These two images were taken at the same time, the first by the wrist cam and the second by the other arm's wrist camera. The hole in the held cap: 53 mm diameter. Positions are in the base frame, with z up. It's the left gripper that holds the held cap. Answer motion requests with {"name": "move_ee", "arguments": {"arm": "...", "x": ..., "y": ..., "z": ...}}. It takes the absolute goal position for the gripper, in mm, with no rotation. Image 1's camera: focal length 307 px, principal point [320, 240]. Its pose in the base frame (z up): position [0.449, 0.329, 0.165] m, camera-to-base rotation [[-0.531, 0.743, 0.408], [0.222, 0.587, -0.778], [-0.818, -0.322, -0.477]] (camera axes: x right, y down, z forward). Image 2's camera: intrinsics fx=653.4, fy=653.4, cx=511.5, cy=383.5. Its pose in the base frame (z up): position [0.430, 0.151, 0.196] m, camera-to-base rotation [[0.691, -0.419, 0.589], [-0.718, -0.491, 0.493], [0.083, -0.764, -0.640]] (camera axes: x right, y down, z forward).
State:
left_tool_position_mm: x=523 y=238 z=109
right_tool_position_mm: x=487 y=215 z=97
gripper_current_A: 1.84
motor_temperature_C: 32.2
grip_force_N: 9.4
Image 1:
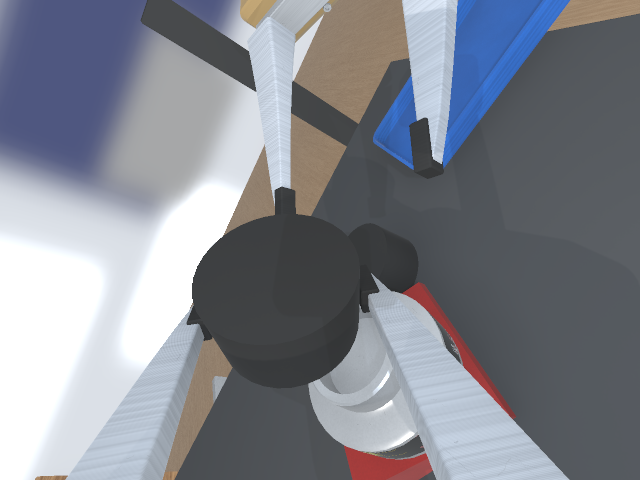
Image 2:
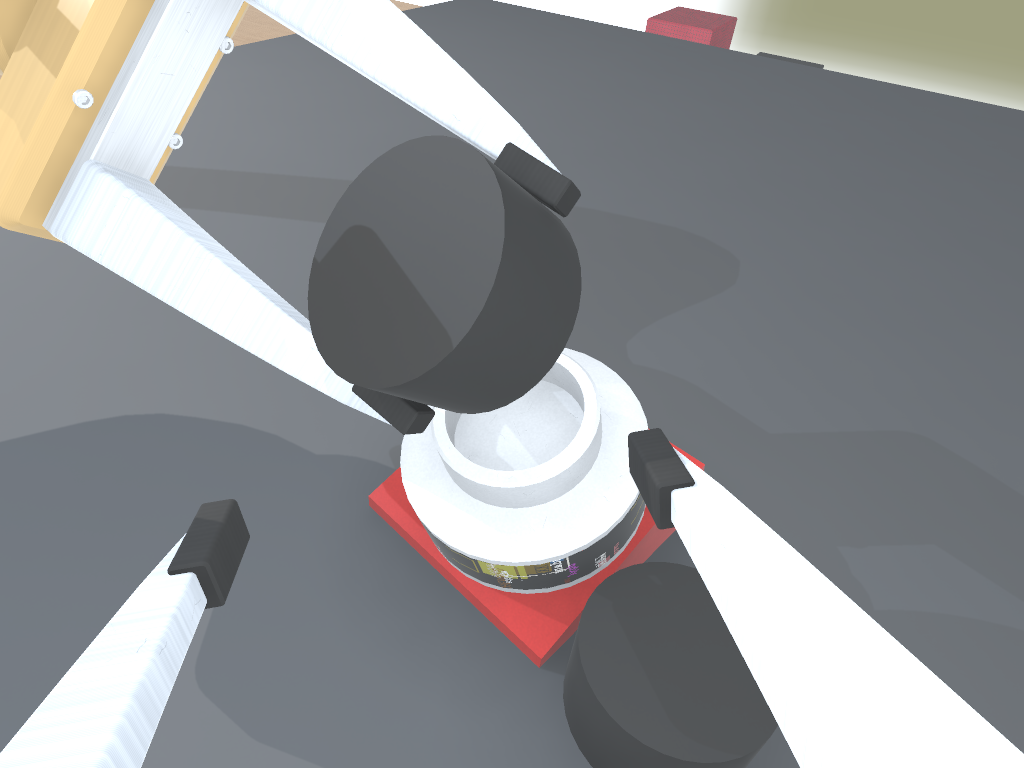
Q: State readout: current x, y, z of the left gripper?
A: x=523 y=238 z=109

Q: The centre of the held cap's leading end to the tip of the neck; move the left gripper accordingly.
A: {"name": "move_ee", "arguments": {"arm": "left", "x": 537, "y": 235, "z": 67}}
